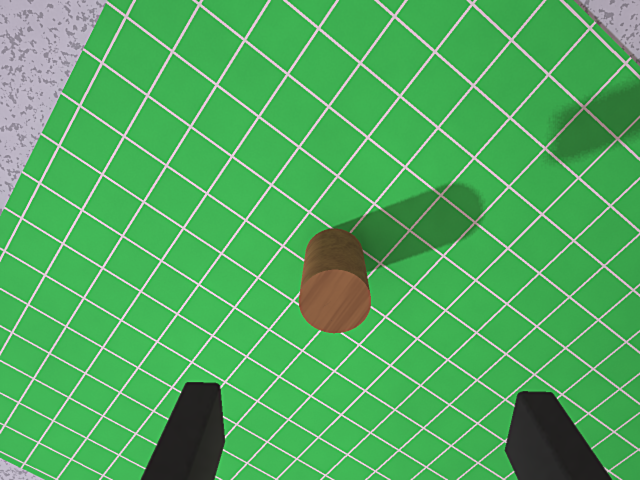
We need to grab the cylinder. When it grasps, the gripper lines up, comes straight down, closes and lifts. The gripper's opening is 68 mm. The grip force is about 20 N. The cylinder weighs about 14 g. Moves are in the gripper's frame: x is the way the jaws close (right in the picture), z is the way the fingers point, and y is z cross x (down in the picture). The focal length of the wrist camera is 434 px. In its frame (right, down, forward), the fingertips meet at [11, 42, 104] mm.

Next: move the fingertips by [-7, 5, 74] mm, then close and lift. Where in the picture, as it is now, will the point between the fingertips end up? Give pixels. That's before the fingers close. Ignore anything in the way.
[334, 287]

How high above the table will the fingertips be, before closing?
25 mm

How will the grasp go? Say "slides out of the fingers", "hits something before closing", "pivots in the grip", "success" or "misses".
success

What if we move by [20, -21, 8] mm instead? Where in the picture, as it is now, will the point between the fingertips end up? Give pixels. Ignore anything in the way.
[452, 325]

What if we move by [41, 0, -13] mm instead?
[565, 466]

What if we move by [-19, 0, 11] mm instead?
[289, 383]
